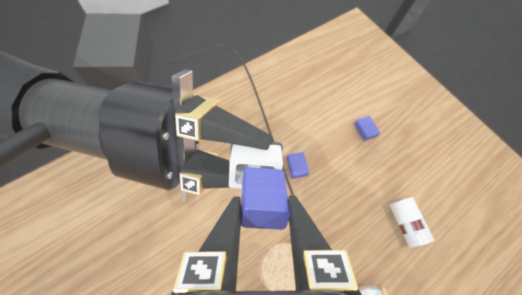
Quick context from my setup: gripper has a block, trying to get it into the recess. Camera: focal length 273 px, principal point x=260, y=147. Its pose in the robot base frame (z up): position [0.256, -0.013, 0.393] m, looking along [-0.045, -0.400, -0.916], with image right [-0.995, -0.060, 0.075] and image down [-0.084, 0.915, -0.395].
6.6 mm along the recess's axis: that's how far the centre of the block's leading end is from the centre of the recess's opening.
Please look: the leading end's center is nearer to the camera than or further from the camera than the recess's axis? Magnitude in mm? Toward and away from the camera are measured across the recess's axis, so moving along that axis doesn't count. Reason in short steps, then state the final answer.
Leading end at x=262, y=177, recess at x=255, y=175
Gap along the axis ≈ 6.6 mm
Pushed straight in, it lands at x=262, y=171
Its miss has a component of 4.1 px nearer to the camera
Scale that way ≈ 1.17 px/mm
Offset = 4.1 / 1.17 = 3.5 mm
Answer: 3.5 mm nearer
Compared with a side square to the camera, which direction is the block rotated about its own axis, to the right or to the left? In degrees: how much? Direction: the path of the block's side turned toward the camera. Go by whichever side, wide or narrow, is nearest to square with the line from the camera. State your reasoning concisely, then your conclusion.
Across its leading end, its midline runs from x=242, y=175 to x=282, y=178
Square to the camera, that would run from x=242, y=178 to x=282, y=176
So it's rolled about 11° to the right
Answer: 11 deg right
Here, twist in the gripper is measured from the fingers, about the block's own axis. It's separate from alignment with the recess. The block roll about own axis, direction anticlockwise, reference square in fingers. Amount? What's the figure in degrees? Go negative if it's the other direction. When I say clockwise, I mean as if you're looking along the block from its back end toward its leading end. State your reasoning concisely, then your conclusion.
Across its leading end, its midline runs from x=242, y=175 to x=282, y=178
Square in the fingers, that would run from x=242, y=178 to x=282, y=176
So it's rolled about 10° clockwise
Answer: -10
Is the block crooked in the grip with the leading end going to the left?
Yes
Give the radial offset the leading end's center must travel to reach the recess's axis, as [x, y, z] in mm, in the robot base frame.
[4.8, 2.2, -3.2]
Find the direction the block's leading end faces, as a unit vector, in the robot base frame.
[0.06, -0.87, -0.50]
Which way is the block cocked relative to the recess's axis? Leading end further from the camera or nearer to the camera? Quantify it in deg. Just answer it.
5 deg nearer
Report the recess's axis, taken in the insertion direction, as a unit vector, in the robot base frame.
[0.00, -0.82, -0.57]
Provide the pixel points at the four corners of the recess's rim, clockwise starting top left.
x=235, y=163, x=276, y=166, x=273, y=186, x=234, y=183
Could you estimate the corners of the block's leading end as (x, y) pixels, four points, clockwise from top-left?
x=243, y=166, x=284, y=169, x=279, y=187, x=241, y=184
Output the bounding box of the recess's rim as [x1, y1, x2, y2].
[234, 163, 276, 186]
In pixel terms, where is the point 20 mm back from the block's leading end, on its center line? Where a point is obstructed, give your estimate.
x=264, y=200
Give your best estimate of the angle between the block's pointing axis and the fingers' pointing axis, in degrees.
7
